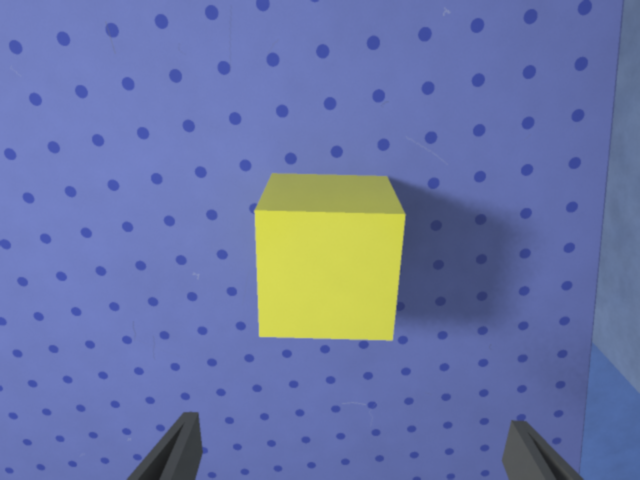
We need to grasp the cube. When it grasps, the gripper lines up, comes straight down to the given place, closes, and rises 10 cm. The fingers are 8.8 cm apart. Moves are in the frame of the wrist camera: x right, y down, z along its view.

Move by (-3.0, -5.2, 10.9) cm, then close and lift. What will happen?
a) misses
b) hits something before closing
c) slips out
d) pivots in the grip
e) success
b

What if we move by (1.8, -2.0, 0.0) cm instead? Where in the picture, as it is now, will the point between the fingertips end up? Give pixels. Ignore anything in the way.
(415, 368)

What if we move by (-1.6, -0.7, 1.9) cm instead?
(299, 389)

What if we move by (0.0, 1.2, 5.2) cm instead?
(343, 411)

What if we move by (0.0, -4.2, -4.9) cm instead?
(373, 321)

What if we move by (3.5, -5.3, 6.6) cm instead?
(422, 248)

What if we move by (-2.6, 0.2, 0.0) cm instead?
(263, 444)

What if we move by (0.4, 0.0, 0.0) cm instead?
(368, 436)

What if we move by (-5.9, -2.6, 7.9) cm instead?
(212, 305)
